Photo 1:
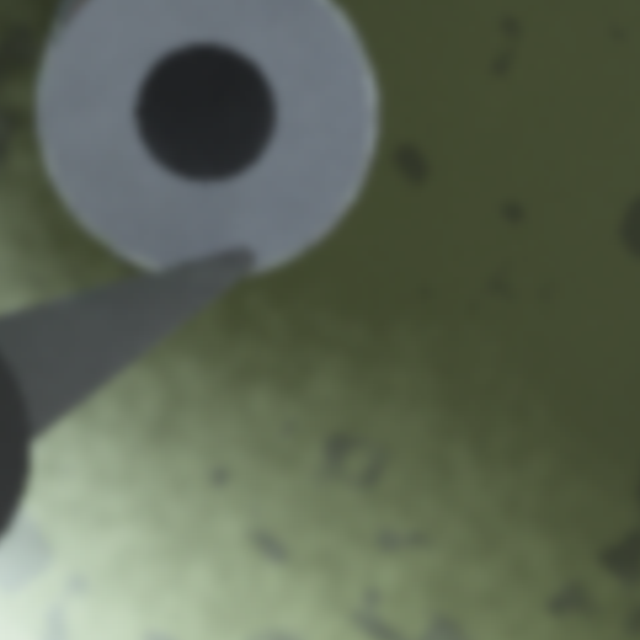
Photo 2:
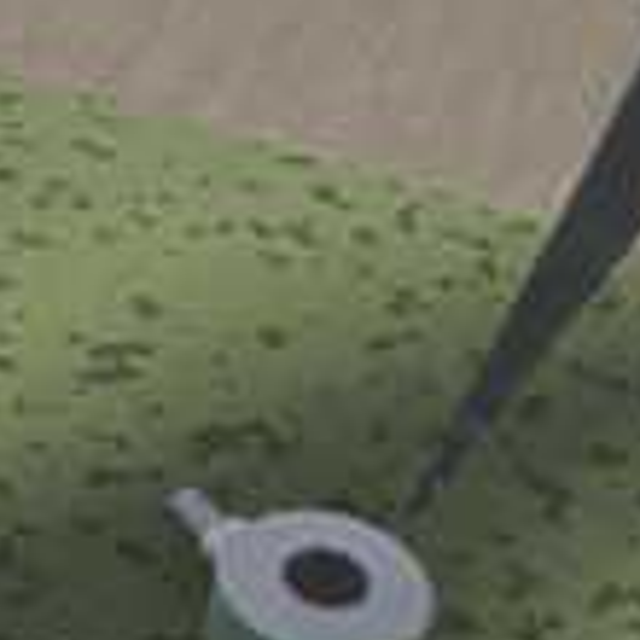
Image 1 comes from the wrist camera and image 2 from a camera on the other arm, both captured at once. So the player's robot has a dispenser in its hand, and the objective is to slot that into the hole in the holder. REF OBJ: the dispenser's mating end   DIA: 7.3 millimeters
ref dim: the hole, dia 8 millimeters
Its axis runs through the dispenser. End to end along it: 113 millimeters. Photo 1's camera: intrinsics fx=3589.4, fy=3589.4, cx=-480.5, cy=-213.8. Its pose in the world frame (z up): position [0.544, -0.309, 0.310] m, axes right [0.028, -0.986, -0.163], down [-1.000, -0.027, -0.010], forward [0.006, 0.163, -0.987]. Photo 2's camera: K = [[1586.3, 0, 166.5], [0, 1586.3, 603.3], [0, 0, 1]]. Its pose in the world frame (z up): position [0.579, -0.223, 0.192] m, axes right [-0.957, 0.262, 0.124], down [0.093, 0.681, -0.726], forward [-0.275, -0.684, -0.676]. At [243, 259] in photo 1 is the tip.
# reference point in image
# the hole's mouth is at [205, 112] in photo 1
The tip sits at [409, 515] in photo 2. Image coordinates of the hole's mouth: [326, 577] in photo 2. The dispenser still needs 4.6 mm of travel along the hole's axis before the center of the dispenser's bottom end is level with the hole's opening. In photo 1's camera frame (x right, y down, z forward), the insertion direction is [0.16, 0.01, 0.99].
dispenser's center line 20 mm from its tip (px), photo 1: [139, 312]
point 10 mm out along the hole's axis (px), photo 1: [210, 127]
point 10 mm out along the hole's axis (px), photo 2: [349, 489]
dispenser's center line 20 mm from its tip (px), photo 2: [502, 373]
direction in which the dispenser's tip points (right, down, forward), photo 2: [-0.23, 0.50, 0.84]
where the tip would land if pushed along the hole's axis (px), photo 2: [398, 554]
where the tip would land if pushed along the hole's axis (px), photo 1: [240, 249]

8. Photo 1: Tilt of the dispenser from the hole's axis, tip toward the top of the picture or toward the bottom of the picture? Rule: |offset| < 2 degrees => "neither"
neither

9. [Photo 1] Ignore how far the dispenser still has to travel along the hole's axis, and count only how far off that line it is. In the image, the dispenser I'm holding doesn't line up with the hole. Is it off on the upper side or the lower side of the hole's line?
lower

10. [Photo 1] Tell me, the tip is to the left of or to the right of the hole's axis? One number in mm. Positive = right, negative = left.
1.9

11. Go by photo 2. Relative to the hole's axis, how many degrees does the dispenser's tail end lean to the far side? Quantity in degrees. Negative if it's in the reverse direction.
-14
